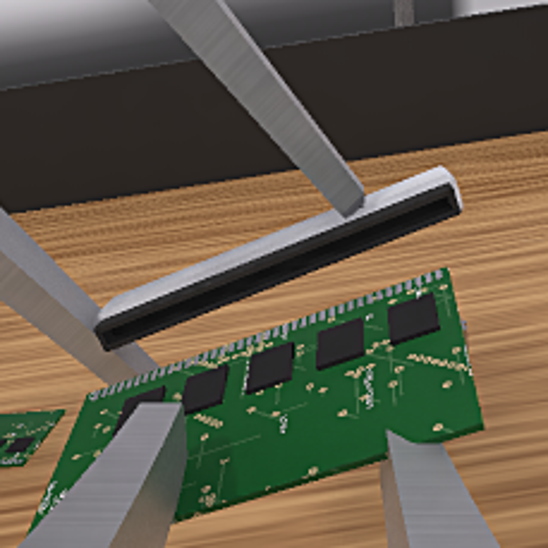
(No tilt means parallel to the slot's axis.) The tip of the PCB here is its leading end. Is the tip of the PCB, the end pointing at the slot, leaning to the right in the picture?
No
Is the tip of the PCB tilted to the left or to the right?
The tip is tilted to the left.
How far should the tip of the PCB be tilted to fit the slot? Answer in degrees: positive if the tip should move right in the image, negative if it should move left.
+4°
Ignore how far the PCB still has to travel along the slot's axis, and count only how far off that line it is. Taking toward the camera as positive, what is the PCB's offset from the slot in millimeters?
-9 mm
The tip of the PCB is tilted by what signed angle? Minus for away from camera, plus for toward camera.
+12°
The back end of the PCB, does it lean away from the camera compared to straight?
Yes
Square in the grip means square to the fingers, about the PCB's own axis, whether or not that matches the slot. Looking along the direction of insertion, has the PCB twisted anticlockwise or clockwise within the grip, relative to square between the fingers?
anticlockwise
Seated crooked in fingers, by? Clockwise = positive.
-22°
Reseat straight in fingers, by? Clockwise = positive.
+22°
